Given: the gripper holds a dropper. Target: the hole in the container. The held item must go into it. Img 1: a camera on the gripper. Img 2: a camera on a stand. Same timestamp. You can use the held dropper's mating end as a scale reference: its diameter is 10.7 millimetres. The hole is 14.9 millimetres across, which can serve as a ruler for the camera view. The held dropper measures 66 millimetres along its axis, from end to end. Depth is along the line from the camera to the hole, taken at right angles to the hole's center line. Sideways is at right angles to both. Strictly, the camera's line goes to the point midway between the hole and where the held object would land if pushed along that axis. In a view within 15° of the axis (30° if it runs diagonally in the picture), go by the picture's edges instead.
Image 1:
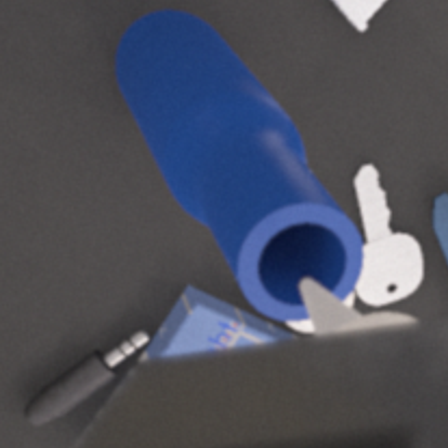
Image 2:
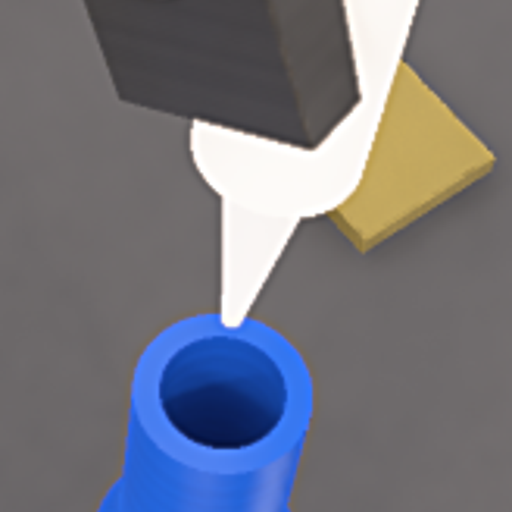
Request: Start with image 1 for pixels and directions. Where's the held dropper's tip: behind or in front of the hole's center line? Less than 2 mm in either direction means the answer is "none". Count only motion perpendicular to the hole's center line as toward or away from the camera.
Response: in front

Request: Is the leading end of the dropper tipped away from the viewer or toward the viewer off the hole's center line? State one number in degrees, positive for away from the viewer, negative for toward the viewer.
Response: 6.2

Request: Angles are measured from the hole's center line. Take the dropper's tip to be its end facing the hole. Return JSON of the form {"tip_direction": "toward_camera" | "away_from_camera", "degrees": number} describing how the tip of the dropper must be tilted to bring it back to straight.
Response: {"tip_direction": "toward_camera", "degrees": 6.2}
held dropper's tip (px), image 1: [307, 285]
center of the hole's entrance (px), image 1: [303, 265]
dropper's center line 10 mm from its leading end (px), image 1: [327, 312]
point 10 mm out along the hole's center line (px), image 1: [323, 295]
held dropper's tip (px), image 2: [231, 319]
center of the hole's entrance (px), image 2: [223, 392]
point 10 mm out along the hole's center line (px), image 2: [231, 349]
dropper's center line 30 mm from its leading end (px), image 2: [277, 148]
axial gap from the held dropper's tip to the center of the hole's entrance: 10.5 mm
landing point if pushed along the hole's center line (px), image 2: [223, 364]
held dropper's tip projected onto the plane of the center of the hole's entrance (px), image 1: [286, 253]
